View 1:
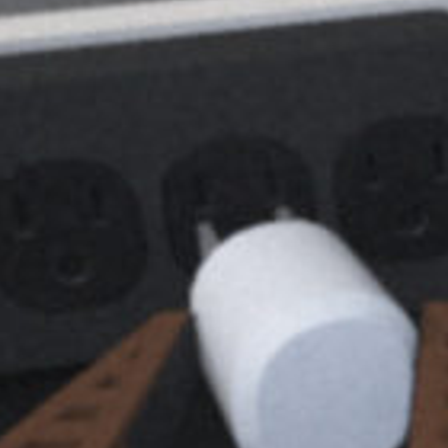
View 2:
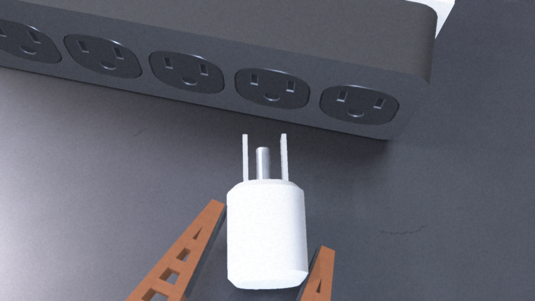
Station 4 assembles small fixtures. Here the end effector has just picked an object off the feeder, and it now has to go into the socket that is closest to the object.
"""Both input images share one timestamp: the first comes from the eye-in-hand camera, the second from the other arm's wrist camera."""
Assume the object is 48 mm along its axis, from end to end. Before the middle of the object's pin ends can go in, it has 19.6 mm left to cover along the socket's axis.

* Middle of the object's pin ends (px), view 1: (247, 261)
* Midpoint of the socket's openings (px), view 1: (240, 213)
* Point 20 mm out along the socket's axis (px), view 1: (240, 259)
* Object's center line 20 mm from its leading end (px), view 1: (279, 312)
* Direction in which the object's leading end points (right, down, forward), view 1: [-0.42, -0.27, 0.87]
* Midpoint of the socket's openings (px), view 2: (271, 89)
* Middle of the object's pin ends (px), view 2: (263, 142)
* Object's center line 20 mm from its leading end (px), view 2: (265, 199)
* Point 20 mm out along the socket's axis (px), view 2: (260, 141)
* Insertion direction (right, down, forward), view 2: [0.20, -0.92, 0.34]
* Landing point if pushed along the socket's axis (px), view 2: (274, 91)
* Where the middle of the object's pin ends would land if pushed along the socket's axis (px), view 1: (247, 216)

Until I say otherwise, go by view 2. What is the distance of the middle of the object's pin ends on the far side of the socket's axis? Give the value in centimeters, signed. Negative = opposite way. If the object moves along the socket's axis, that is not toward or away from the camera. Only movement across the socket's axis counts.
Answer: 0.06

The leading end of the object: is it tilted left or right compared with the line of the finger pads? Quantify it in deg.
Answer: 25° left
